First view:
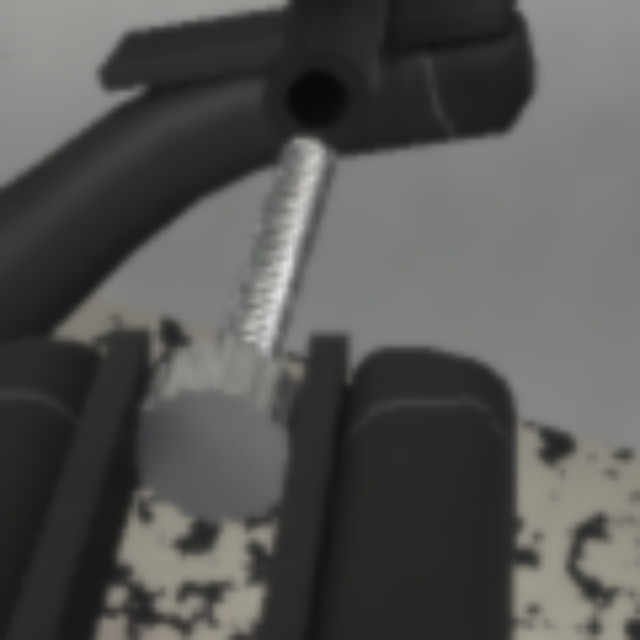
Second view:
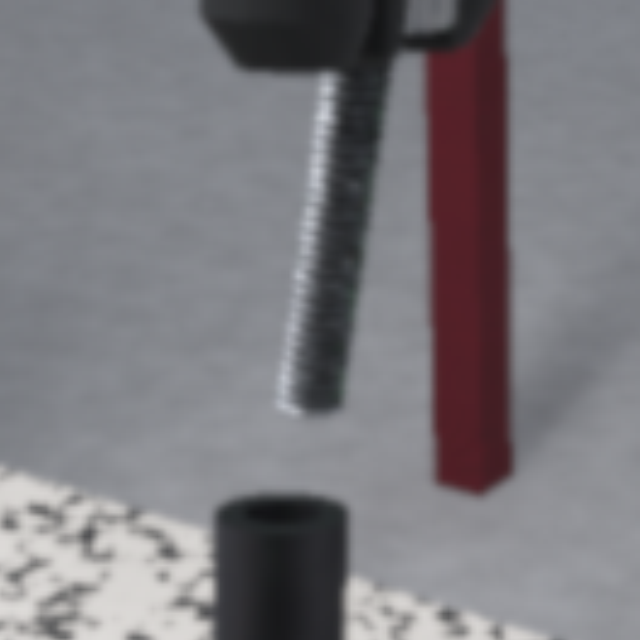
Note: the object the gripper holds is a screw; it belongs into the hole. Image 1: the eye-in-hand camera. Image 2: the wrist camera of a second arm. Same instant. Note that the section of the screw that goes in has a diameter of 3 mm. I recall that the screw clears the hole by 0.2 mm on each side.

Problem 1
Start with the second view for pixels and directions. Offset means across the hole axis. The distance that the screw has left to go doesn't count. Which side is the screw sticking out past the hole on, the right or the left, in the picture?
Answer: right
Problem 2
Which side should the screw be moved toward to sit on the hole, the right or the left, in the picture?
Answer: left
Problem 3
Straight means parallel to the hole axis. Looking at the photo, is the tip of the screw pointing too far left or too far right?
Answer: It's pointing too far left.
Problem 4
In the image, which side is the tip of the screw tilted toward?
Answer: Left
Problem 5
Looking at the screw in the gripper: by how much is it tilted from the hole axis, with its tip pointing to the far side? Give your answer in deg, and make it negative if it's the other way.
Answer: 8
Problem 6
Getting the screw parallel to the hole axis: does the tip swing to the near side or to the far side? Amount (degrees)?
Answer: near side, 8 degrees
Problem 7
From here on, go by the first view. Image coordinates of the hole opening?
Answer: (317, 99)
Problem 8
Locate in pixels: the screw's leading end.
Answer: (308, 161)
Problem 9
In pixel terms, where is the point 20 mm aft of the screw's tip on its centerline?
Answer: (217, 444)
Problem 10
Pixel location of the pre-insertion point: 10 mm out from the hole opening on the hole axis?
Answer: (298, 190)
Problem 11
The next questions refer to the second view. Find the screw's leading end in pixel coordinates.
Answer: (309, 405)
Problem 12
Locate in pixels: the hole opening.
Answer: (282, 512)
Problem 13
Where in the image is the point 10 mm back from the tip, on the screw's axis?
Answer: (341, 187)
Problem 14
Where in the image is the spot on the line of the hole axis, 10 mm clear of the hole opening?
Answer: (289, 288)
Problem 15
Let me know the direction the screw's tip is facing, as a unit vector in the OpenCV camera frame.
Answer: [-0.16, 0.97, 0.21]
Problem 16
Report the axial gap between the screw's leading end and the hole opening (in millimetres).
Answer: 5 mm
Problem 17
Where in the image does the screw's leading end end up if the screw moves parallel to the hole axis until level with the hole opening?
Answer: (306, 515)
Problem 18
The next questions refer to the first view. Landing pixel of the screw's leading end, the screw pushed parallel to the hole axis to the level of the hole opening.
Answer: (317, 118)
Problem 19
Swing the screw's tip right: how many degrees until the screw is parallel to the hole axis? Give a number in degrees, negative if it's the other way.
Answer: -4
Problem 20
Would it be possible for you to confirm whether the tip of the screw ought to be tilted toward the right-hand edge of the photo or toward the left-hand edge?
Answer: It ought to be tilted toward the left-hand edge.
